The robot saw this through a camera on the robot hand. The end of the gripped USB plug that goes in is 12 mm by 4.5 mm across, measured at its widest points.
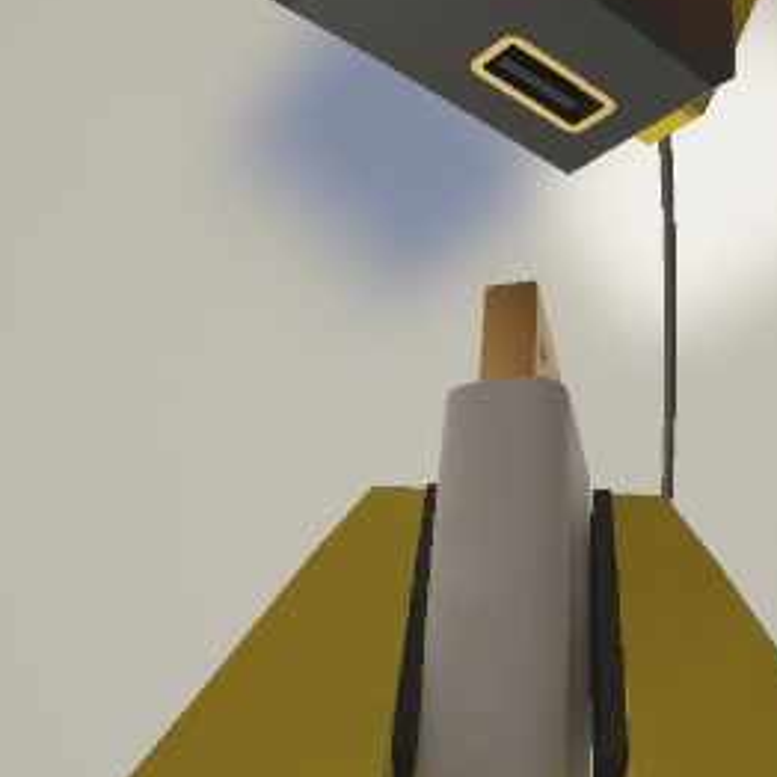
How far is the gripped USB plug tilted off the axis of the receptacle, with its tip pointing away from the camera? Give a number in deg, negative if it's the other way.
14
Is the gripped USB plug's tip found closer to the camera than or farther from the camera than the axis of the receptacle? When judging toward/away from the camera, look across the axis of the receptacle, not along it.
farther
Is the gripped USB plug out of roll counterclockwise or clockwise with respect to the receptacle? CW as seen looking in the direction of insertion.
clockwise
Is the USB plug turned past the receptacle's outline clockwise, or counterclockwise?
clockwise
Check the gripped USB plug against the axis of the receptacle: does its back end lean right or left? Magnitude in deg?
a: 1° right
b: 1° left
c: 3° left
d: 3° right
d
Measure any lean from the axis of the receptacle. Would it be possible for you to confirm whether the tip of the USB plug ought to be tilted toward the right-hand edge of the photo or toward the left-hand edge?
It ought to be tilted toward the right-hand edge.
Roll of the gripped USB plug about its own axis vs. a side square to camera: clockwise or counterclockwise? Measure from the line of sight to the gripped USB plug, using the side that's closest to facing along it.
counterclockwise
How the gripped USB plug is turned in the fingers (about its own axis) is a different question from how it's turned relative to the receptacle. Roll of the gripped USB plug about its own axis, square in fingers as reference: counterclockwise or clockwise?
counterclockwise
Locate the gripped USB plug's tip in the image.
(523, 330)
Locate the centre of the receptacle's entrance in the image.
(544, 85)
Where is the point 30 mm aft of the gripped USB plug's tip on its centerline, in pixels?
(513, 636)
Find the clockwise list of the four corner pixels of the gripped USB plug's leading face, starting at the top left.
(483, 284), (537, 277), (560, 373), (511, 379)
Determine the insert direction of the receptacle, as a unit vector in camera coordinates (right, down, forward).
[0.10, -0.91, 0.40]
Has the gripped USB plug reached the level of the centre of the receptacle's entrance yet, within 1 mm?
no
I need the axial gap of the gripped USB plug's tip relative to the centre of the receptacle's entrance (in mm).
27 mm
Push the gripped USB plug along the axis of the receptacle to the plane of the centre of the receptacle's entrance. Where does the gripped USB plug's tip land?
(546, 97)
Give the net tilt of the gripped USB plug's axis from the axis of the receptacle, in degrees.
15°
